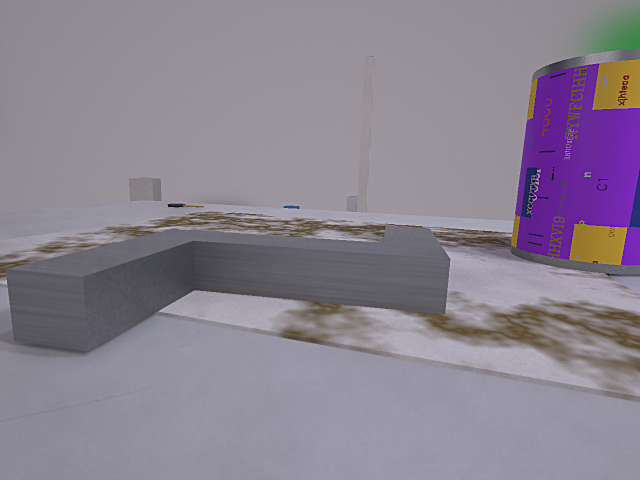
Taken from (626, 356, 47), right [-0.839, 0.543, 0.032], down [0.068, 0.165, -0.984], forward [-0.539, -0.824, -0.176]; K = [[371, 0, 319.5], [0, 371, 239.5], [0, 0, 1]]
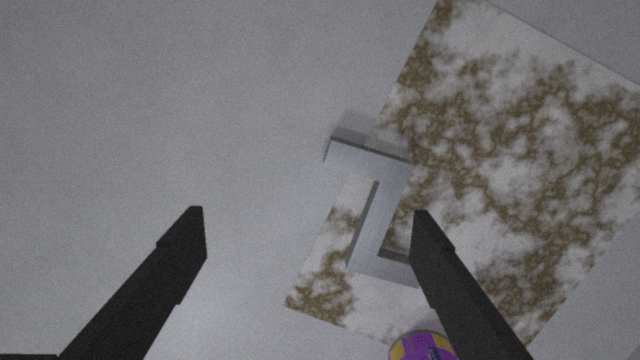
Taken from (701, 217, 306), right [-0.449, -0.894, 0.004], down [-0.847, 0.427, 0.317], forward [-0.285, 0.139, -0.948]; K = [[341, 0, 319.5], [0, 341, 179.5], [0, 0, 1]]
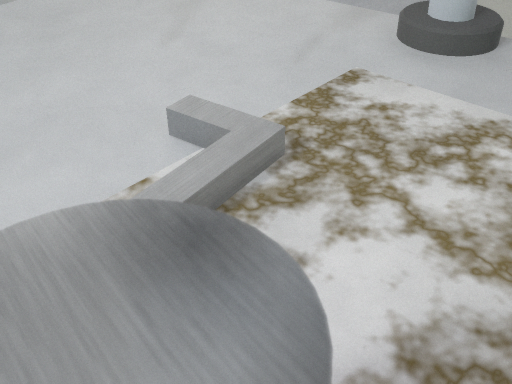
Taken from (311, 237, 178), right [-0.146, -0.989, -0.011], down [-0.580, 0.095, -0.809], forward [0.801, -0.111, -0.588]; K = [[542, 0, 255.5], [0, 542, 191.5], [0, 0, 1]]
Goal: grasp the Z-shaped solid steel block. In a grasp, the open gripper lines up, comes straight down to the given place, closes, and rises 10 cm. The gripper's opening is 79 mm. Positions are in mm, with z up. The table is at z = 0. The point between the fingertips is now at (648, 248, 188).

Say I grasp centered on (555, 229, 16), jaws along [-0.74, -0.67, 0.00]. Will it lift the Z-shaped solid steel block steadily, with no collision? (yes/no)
yes
